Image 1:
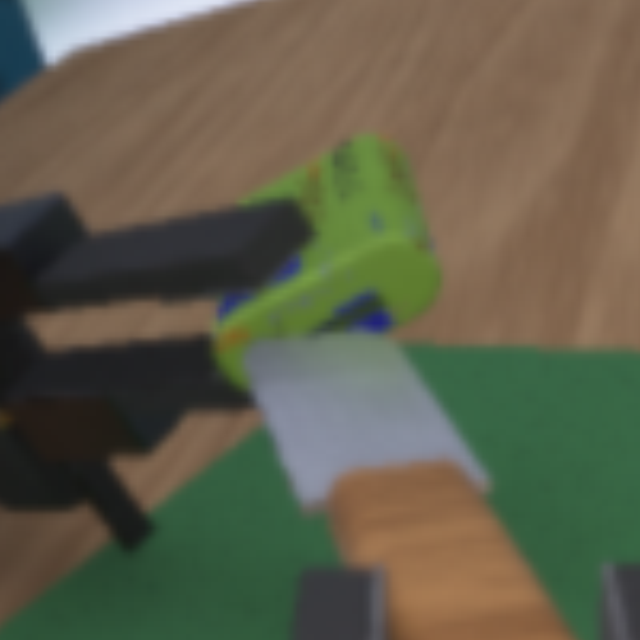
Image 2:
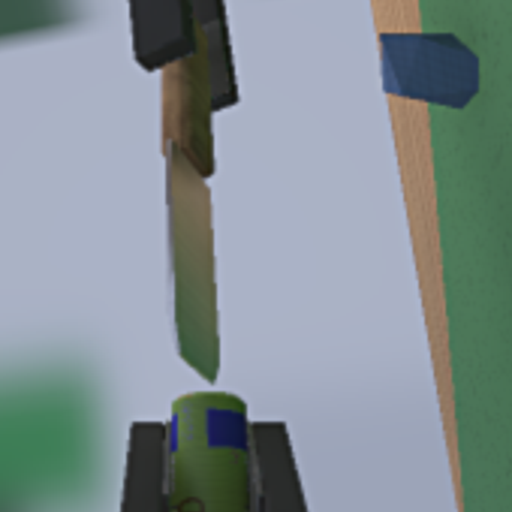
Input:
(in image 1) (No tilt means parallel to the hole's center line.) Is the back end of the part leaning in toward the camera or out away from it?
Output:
toward
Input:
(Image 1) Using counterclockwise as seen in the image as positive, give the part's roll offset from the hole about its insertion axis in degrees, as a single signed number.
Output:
-28
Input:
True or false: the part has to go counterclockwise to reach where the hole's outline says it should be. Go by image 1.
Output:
True.
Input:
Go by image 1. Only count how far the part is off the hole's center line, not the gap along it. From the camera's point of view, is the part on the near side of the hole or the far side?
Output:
The near side.
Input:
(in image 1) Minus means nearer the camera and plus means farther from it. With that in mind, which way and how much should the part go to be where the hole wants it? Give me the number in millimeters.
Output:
+5 mm
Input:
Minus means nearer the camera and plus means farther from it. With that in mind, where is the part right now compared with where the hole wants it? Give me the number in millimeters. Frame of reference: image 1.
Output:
-5 mm
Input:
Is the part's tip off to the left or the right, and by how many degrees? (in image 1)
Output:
The left, 8°
